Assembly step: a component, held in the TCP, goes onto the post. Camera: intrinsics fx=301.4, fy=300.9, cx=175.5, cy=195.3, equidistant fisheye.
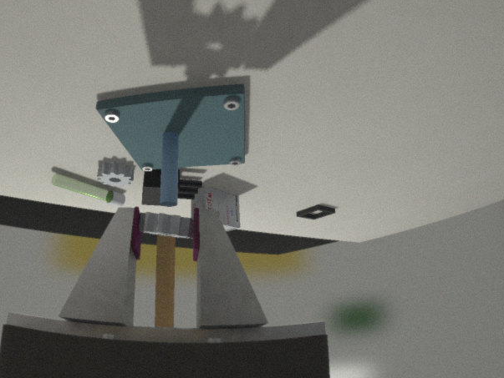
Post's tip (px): (168, 204)
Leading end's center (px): (168, 216)
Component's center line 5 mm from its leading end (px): (166, 228)
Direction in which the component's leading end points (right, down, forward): [0.13, -0.98, 0.17]

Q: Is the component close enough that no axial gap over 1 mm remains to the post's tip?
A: No
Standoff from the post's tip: 5.7 mm
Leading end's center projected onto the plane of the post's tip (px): (168, 203)
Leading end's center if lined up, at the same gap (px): (168, 217)

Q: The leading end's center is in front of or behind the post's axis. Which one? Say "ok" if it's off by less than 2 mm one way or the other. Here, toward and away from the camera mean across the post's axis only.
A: ok

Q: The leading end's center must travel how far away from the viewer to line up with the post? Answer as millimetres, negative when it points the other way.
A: 0.8

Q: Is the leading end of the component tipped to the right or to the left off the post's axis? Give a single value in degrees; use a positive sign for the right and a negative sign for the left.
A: 6

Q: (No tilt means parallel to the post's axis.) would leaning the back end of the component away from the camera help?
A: no

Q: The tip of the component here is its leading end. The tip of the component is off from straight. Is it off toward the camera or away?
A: toward
